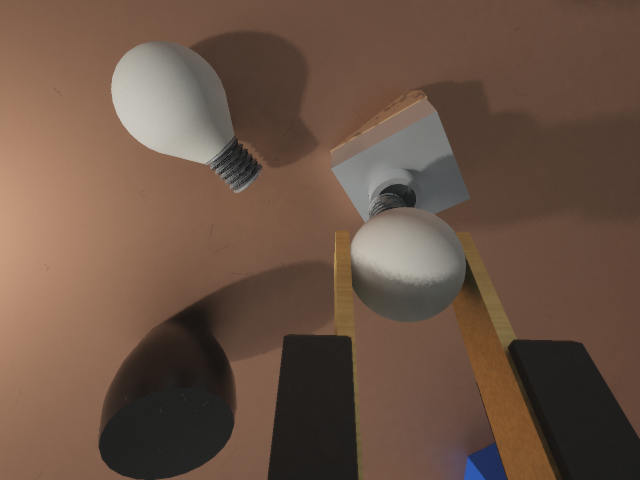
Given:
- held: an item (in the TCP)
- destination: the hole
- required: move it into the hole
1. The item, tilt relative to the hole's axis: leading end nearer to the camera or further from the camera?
Further

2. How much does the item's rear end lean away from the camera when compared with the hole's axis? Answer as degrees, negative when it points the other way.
-3

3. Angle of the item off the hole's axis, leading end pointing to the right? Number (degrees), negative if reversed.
-3

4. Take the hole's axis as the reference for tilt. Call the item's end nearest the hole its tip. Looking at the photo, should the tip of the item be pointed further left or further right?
It should be pointed further right.

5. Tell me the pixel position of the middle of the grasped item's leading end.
(386, 209)

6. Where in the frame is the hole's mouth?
(396, 201)

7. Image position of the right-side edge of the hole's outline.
(415, 196)

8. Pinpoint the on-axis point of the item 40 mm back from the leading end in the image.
(409, 282)

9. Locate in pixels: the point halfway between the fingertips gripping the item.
(397, 249)

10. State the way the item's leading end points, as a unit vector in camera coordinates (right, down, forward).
[0.03, -0.55, 0.84]

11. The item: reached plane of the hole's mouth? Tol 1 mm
No

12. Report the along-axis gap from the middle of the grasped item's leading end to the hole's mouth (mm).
4.9 mm

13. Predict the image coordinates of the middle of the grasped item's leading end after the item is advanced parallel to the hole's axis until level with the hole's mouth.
(384, 202)
